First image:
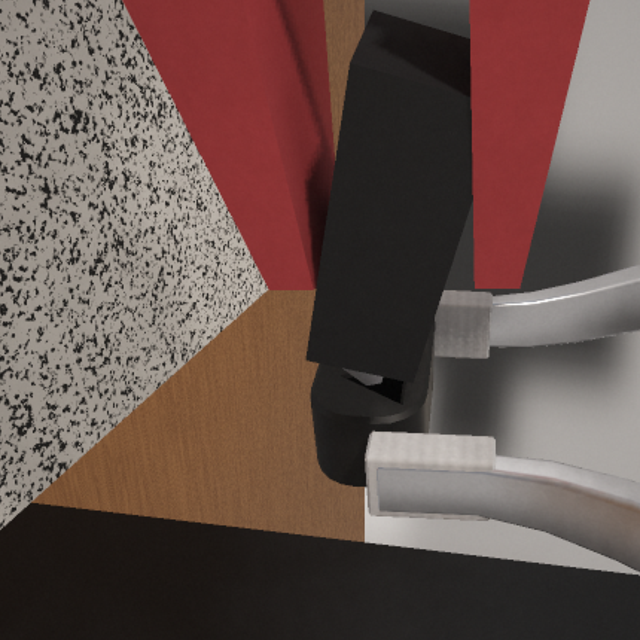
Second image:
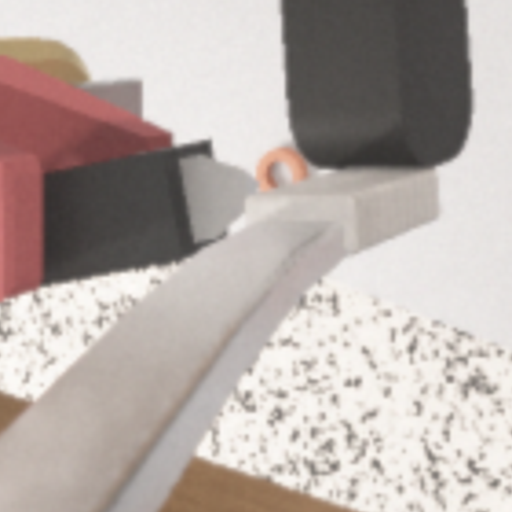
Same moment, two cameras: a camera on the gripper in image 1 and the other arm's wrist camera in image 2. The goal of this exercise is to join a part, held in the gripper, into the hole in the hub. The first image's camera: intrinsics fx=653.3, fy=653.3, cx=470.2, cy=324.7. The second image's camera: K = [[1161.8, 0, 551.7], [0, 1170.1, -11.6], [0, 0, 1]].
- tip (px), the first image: [359, 371]
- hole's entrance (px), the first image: [384, 378]
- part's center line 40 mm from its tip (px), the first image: [417, 124]
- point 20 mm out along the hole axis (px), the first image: [381, 279]
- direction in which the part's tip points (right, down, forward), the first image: [-0.27, 0.70, 0.67]
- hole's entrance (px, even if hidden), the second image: [316, 85]
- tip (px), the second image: [252, 186]
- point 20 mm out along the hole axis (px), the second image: [187, 91]
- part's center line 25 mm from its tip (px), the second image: [79, 220]
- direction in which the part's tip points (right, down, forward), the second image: [0.97, -0.21, -0.14]
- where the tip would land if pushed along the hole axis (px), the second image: [330, 185]
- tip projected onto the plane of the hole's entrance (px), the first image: [363, 430]
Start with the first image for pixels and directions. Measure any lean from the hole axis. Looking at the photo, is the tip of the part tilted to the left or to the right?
To the left.
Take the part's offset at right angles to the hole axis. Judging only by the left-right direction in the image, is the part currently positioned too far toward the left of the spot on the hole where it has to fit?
Yes
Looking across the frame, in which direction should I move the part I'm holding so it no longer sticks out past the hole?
To the right.
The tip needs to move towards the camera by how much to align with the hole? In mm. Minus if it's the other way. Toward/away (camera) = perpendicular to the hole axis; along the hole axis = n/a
-12.5
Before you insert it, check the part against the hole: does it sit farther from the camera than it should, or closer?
Closer
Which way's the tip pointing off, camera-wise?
Away from the camera.
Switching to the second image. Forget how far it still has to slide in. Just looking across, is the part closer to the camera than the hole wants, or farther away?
farther away
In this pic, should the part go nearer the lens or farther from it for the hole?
Nearer
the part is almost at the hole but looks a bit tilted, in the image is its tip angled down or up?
its tip is angled up.
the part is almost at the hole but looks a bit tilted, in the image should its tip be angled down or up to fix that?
its tip should be angled down.
